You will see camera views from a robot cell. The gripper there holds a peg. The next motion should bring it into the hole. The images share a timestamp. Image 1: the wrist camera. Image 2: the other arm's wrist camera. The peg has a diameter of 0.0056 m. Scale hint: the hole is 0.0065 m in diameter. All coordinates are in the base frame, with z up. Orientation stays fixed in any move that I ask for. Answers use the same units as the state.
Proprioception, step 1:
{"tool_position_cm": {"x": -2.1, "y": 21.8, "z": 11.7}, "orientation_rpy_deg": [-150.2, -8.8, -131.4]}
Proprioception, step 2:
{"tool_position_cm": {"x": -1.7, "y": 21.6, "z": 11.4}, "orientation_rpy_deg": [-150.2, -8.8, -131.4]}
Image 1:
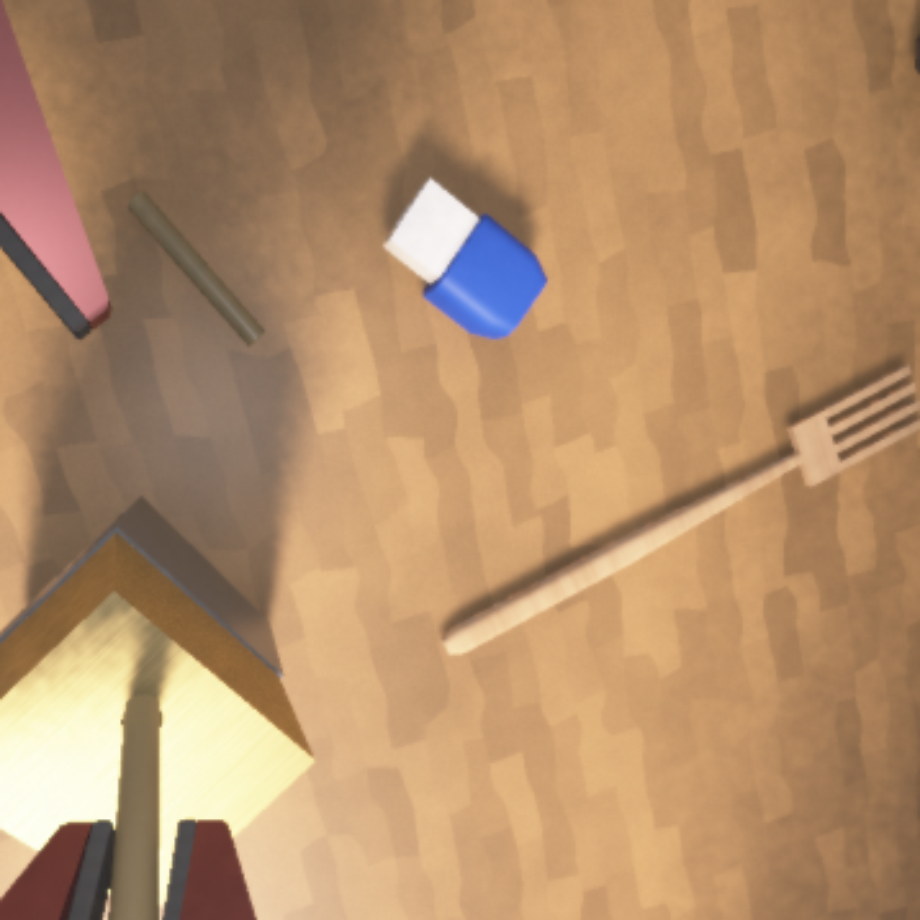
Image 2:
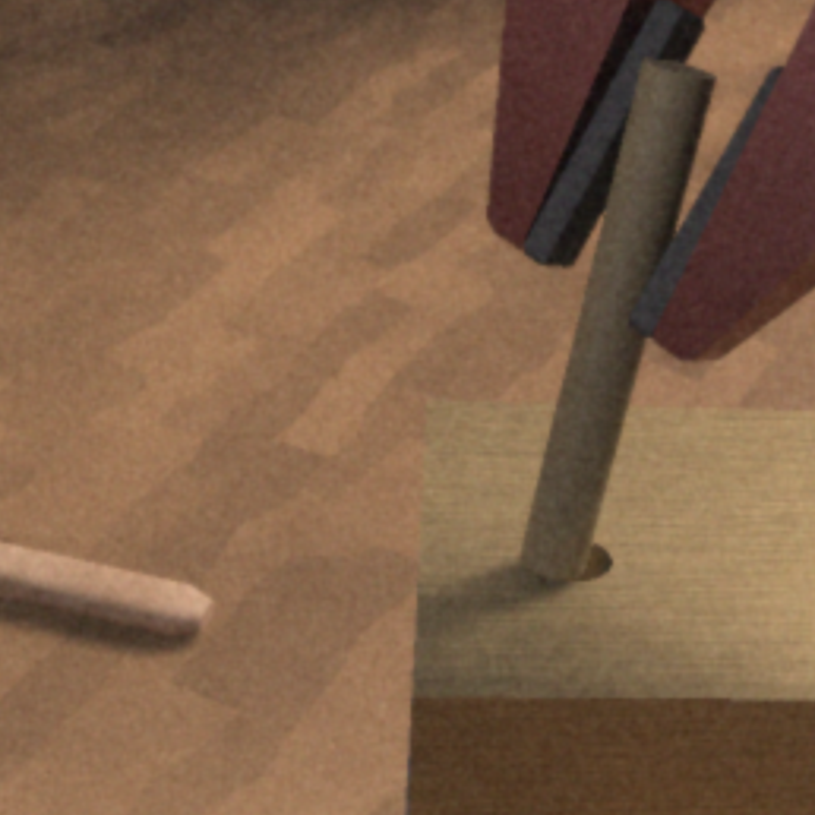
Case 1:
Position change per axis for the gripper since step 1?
{"x": 0.4, "y": -0.2, "z": -0.3}
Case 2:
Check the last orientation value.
[-150.2, -8.8, -131.4]
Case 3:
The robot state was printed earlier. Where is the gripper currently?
{"x": -1.7, "y": 21.6, "z": 11.4}
